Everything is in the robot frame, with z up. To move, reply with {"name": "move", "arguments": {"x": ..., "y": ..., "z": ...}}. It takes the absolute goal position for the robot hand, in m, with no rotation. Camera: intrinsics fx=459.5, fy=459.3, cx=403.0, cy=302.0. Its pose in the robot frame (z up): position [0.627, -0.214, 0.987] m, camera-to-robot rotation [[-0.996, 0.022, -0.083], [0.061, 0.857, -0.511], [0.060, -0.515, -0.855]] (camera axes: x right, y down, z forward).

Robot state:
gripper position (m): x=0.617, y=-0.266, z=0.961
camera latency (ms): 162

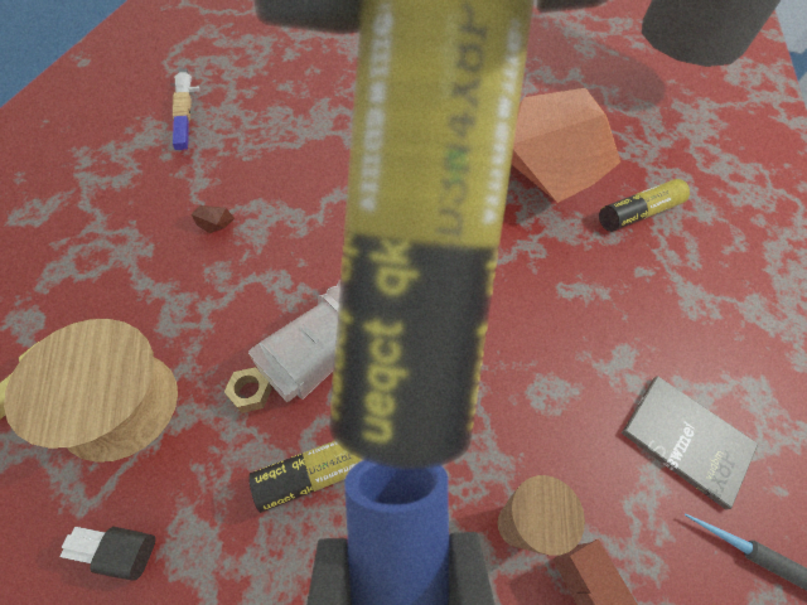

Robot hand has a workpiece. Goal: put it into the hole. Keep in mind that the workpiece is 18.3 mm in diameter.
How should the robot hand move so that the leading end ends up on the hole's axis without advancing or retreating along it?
{"name": "move", "arguments": {"x": 0.615, "y": -0.298, "z": 0.926}}
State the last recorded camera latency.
162 ms
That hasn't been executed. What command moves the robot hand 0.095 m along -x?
{"name": "move", "arguments": {"x": 0.522, "y": -0.266, "z": 0.961}}
